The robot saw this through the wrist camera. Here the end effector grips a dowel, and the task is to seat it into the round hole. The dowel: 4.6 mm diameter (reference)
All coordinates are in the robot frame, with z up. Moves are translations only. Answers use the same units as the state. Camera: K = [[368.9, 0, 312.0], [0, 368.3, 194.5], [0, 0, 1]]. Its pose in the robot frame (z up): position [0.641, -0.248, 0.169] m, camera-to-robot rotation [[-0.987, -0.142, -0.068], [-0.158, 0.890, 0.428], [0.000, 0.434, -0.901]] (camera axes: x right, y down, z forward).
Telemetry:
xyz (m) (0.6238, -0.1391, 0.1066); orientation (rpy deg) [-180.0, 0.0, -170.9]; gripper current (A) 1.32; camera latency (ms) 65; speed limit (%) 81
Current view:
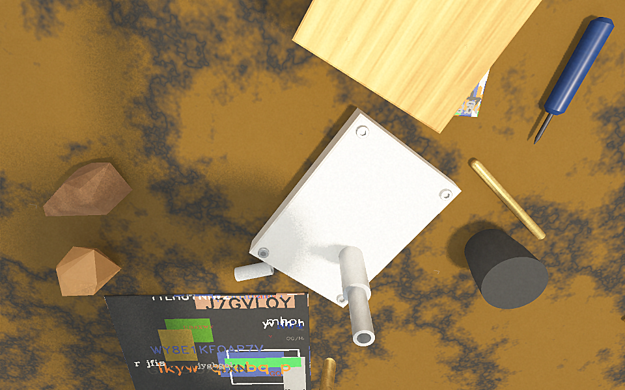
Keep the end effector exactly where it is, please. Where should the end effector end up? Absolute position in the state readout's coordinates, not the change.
(0.6238, -0.1391, 0.1066)
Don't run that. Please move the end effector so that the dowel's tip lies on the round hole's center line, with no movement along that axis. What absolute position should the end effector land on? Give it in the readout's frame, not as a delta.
(0.6110, -0.1420, 0.1066)
